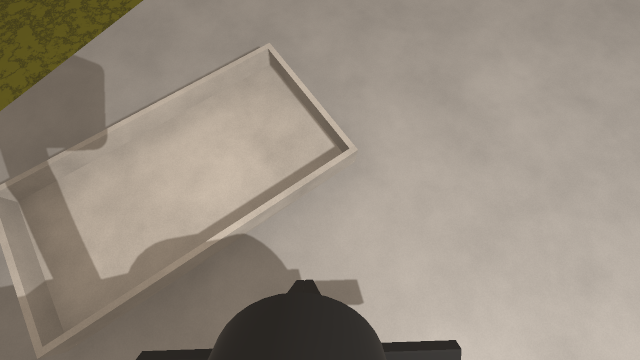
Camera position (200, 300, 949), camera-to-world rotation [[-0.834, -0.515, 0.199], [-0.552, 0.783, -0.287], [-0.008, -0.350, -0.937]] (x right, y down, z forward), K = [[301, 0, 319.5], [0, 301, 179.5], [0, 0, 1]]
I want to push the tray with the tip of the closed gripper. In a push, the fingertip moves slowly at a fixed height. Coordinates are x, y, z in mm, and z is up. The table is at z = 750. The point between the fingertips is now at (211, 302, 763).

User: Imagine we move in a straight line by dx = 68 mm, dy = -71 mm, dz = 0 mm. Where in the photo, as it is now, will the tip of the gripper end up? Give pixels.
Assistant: (282, 139)

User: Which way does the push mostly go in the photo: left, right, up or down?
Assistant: up

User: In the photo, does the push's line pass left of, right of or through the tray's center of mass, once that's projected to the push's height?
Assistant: Right of it

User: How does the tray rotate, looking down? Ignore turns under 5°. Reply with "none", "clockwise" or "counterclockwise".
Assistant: counterclockwise
